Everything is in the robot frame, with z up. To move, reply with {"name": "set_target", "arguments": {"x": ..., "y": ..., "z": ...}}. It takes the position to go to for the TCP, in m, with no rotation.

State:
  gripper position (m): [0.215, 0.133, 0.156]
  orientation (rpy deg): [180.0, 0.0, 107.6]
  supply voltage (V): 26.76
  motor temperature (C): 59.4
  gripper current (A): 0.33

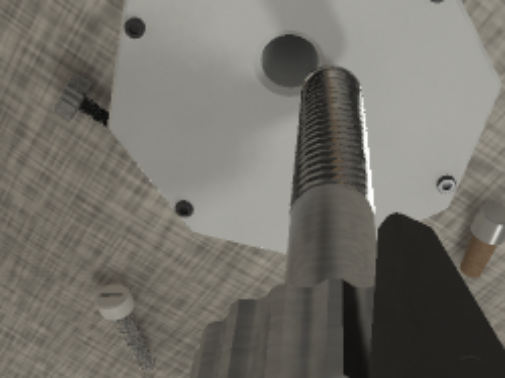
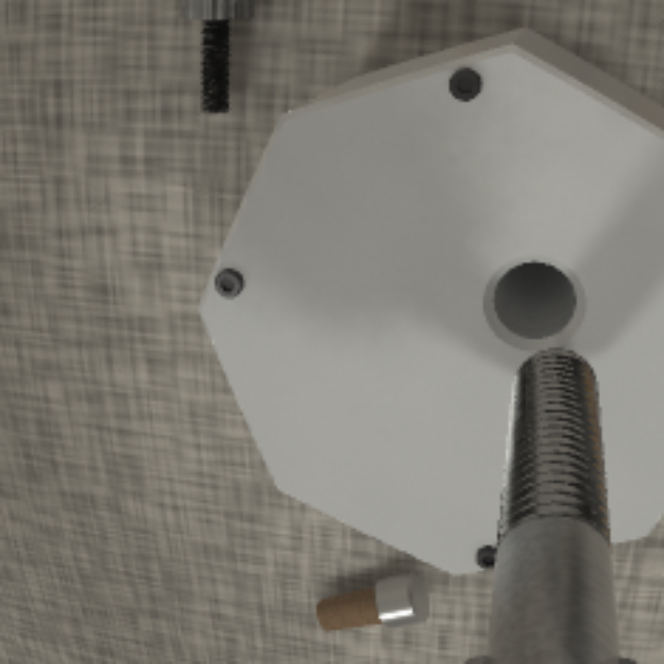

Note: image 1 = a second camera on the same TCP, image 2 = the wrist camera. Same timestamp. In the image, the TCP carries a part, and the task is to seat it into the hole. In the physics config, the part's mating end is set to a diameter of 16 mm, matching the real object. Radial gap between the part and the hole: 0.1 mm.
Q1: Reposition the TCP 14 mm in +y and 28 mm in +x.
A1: {"name": "set_target", "arguments": {"x": 0.243, "y": 0.147, "z": 0.156}}
